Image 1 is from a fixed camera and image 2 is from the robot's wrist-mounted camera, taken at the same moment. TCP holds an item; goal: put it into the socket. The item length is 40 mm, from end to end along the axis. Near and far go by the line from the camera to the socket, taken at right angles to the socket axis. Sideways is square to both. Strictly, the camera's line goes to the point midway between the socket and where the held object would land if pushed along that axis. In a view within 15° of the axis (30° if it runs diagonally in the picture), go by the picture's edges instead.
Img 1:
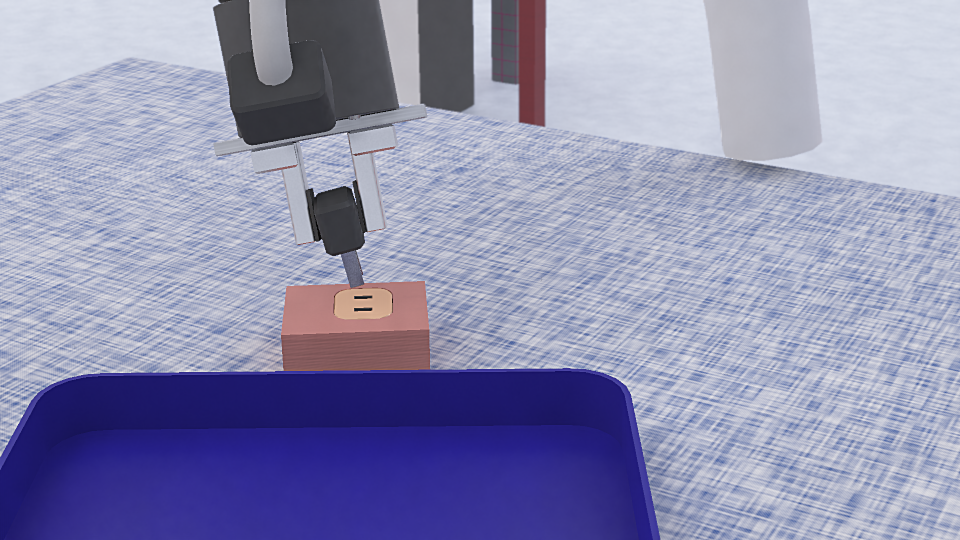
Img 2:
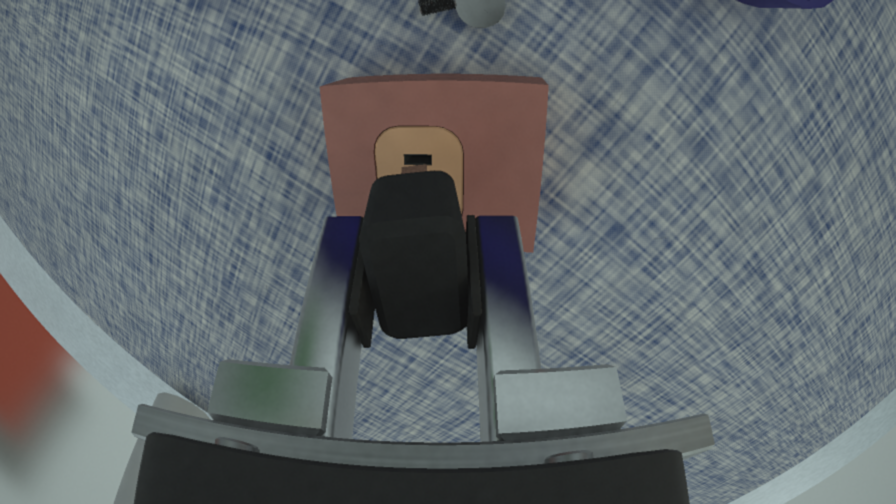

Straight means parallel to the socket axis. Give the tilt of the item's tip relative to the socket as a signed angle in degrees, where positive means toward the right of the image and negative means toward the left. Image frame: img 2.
-12.8°

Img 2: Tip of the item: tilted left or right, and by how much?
Left by 12.8°

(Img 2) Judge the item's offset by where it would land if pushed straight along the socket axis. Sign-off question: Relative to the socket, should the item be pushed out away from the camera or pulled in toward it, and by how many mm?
Out away from the camera, 2.7 mm

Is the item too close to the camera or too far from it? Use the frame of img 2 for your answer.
Too close

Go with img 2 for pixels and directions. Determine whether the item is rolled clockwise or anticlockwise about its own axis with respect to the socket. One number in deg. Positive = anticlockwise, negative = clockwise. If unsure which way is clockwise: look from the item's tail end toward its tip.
3.1

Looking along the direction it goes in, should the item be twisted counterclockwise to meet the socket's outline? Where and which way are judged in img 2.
No.

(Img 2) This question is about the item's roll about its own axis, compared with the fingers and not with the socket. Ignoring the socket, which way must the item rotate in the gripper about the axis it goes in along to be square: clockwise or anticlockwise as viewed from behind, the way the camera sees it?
clockwise

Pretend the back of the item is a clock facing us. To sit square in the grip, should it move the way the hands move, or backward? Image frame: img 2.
It should move the way the hands move, 4.2°.
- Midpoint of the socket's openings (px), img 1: (363, 303)
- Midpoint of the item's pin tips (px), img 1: (357, 281)
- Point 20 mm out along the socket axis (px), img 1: (361, 262)
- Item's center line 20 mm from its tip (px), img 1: (344, 239)
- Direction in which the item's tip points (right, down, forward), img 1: [0.24, 0.90, 0.36]
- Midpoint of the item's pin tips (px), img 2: (417, 190)
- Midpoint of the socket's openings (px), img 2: (418, 180)
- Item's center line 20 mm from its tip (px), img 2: (417, 230)
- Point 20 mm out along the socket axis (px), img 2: (400, 209)
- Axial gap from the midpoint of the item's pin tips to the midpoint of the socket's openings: 11.7 mm
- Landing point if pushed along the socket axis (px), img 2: (426, 174)
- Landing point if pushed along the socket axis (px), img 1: (358, 305)

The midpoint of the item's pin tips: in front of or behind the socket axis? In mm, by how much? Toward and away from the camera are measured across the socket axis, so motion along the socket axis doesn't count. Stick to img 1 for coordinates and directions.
1.8 mm in front

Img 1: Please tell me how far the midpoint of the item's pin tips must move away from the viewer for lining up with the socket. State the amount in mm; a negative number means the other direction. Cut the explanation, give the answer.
1.8

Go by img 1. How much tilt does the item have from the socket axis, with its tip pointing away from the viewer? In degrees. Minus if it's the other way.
-3.4
